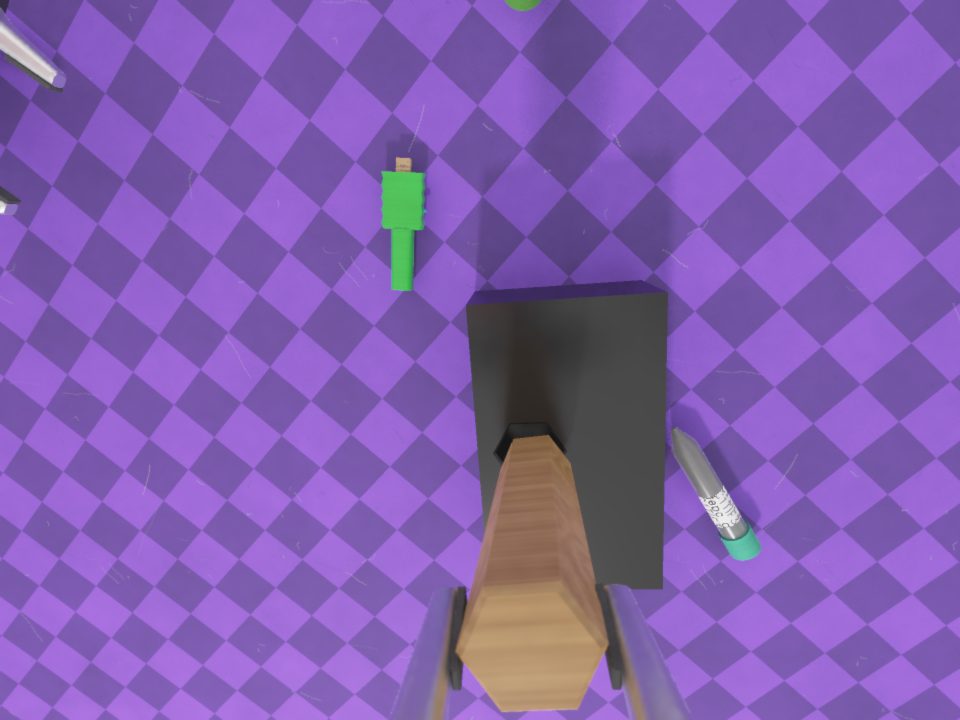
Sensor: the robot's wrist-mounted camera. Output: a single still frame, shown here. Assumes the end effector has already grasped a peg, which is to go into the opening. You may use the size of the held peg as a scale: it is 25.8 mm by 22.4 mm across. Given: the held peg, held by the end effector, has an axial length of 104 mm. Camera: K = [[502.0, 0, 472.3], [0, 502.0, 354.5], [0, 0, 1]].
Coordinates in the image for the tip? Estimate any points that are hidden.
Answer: (535, 465)

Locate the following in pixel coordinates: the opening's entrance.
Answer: (529, 452)

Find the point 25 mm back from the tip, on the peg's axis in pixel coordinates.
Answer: (534, 488)

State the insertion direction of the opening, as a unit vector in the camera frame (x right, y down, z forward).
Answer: [0.09, -0.25, 0.96]

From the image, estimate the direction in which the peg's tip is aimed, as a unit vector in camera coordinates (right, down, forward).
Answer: [0.13, -0.08, 0.99]

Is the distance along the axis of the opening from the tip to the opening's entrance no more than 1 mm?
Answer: no

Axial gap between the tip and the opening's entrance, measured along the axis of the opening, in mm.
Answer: 6.1 mm

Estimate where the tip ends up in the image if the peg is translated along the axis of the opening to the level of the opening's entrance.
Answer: (534, 458)

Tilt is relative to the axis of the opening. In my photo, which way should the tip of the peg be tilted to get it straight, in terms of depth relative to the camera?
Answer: Toward the camera

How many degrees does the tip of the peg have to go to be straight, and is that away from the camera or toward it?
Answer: 10°, toward the camera

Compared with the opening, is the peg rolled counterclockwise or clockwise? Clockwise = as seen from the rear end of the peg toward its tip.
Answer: counterclockwise

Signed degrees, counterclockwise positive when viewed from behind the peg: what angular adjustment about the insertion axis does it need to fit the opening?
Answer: -5

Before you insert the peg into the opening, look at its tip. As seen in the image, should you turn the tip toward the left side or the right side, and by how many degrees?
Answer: The left side, 2 degrees

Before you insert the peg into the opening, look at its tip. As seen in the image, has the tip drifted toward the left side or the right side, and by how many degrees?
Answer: The right side, 2 degrees

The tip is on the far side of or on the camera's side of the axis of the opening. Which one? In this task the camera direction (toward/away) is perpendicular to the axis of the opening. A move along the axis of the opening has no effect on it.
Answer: far side

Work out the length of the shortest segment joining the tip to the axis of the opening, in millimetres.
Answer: 3.0
